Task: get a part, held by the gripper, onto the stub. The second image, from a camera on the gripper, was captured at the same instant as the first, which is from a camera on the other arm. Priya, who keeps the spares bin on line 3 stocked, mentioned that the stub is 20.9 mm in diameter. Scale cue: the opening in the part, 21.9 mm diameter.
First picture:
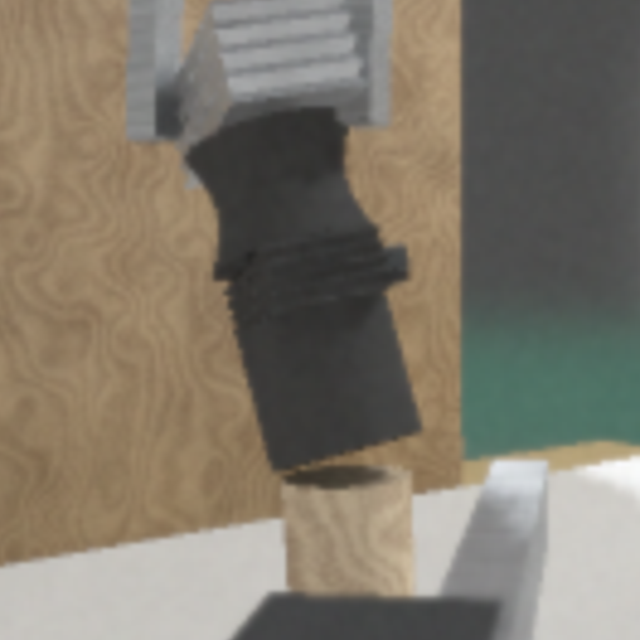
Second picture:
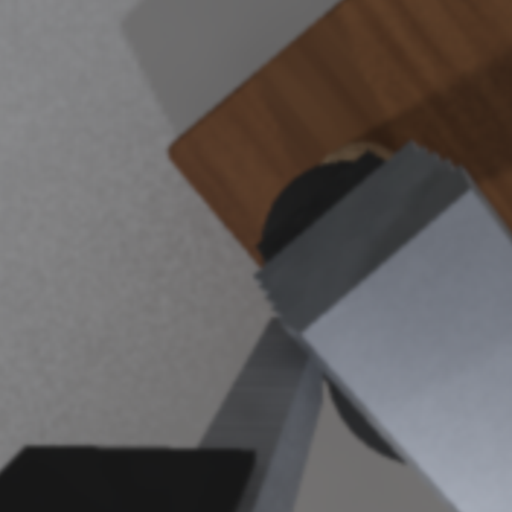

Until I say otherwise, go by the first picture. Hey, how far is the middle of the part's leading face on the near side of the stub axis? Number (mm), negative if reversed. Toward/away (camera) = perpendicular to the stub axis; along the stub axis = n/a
-0.3
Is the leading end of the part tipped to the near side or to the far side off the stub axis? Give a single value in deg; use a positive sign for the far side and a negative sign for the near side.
-10
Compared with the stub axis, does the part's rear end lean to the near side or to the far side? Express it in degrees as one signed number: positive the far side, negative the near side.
+10
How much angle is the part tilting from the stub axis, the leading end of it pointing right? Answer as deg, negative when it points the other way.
+13
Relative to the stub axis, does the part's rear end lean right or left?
Left
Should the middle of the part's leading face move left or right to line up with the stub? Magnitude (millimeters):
Left, 0.3 mm
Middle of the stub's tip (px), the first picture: (346, 476)
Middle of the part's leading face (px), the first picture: (347, 452)
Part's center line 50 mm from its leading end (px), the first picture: (271, 156)
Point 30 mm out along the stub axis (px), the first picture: (341, 287)
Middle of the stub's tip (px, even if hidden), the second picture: (345, 236)
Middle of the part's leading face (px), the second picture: (343, 242)
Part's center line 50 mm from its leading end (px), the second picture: (441, 342)
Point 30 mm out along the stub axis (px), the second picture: (333, 270)
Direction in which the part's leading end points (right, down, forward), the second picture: [-0.27, -0.32, 0.91]
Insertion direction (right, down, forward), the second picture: [0.01, -0.25, 0.97]
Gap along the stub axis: 3.7 mm
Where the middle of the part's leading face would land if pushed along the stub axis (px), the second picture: (344, 239)
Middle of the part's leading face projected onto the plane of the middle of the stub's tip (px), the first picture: (348, 475)
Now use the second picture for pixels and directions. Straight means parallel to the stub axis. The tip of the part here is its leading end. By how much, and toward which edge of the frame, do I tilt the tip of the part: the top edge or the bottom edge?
5° toward the bottom edge
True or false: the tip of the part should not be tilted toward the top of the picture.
True
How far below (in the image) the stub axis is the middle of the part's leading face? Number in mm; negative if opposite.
+0.4
